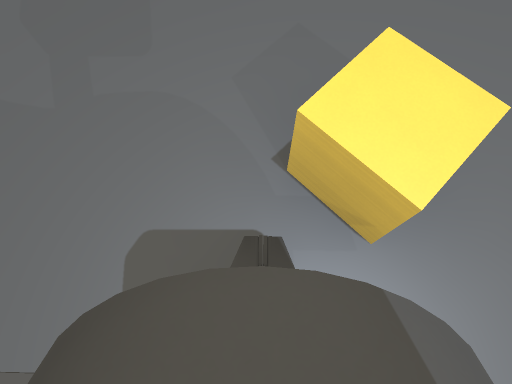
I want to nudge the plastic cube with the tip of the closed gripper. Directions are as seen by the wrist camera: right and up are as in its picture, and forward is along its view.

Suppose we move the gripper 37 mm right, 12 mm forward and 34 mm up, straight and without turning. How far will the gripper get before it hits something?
About 25 mm

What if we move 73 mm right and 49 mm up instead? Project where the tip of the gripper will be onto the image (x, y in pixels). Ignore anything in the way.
[494, 85]

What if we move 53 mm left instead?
[93, 242]

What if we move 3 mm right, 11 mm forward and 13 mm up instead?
[270, 199]
